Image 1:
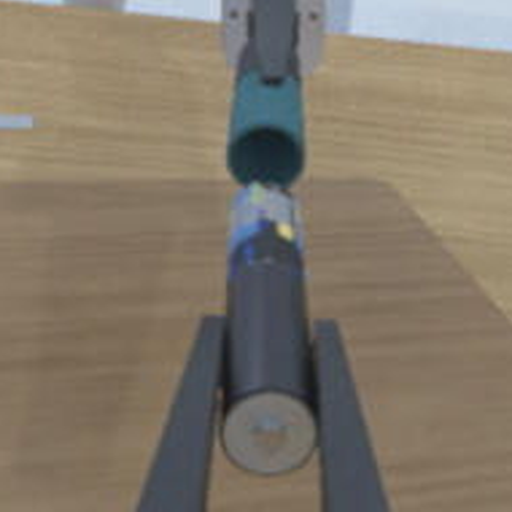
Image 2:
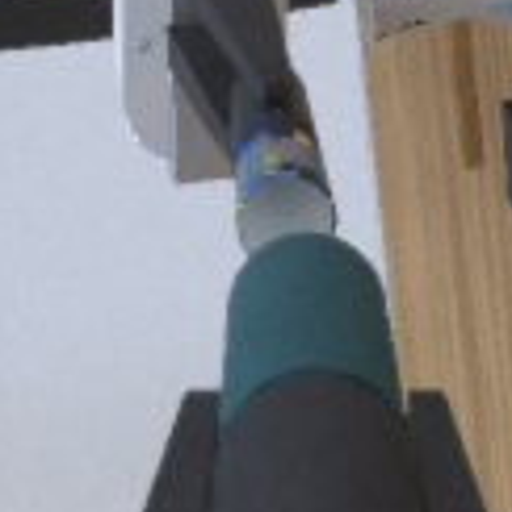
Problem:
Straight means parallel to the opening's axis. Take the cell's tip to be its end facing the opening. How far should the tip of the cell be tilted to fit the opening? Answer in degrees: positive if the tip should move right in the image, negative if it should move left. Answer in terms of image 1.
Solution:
+2°
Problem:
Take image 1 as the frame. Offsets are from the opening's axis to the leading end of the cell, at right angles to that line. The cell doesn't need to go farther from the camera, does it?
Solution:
Yes, it does.
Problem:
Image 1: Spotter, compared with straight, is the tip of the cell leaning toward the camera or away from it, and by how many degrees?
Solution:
Away from the camera, 3°
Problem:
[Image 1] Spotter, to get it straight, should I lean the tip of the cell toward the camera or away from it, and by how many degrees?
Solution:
Toward the camera, 3°
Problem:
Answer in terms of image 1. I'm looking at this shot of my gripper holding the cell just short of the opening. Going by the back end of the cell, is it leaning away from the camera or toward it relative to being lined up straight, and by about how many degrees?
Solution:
Toward the camera, 3°
